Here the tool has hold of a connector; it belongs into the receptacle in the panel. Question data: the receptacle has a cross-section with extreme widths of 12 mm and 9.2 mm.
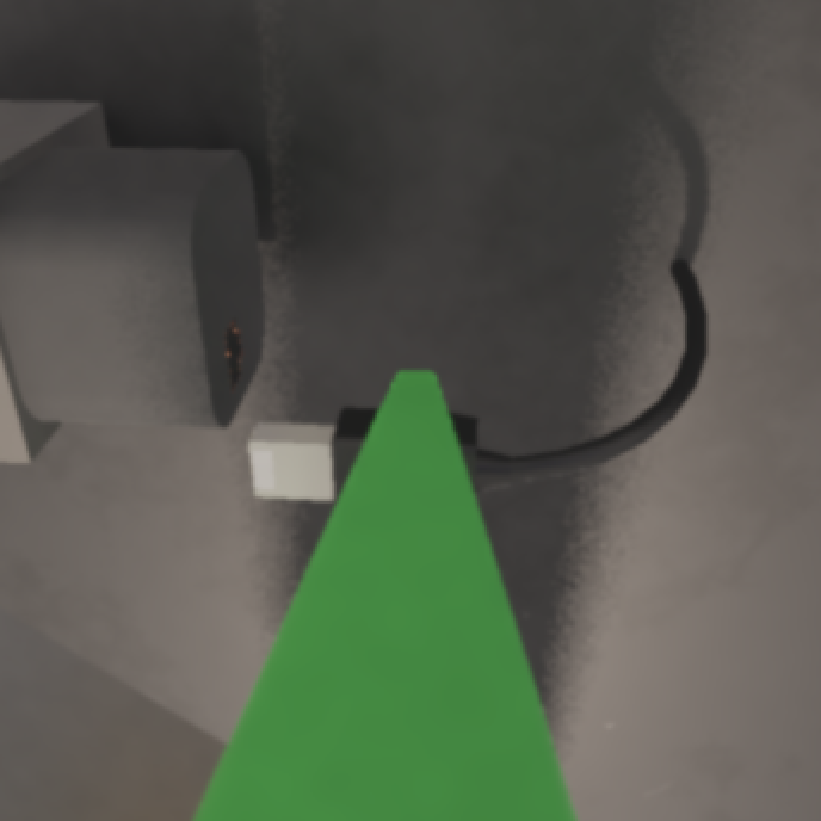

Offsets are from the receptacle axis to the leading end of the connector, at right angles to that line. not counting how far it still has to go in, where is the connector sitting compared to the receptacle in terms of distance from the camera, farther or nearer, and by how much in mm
nearer, 16.8 mm

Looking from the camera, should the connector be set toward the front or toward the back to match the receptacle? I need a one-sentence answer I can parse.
It should be set toward the back.

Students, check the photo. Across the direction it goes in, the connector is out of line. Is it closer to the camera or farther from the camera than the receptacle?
Closer

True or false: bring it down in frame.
False

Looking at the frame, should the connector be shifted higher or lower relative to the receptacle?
Higher

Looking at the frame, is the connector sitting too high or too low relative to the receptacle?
Too low
